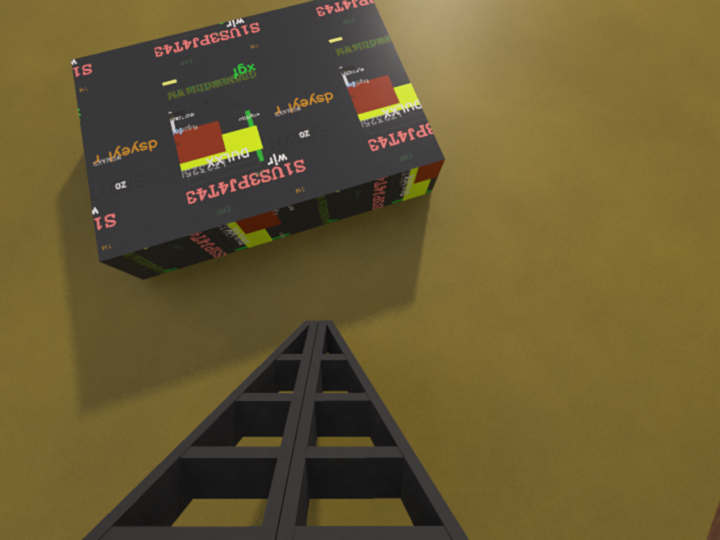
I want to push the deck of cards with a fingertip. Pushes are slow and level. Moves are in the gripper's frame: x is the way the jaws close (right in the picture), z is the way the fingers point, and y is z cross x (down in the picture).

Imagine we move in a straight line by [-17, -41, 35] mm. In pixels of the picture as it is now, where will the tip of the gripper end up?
[266, 150]

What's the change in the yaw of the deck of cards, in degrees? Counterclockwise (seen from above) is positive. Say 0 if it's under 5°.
0
